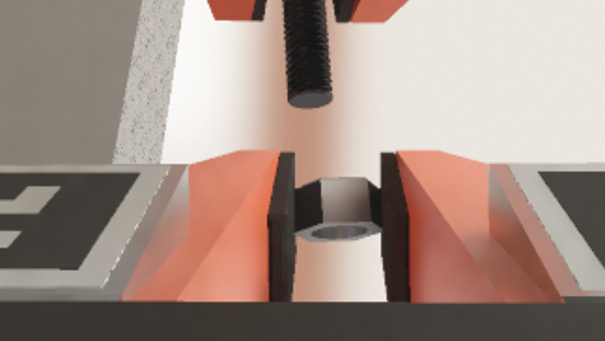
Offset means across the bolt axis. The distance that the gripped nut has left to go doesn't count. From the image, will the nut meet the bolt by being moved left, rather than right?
Yes

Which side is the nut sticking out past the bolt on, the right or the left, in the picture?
right

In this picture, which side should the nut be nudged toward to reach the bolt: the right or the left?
It should be nudged toward the left.

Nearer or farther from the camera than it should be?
farther

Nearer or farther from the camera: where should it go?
nearer
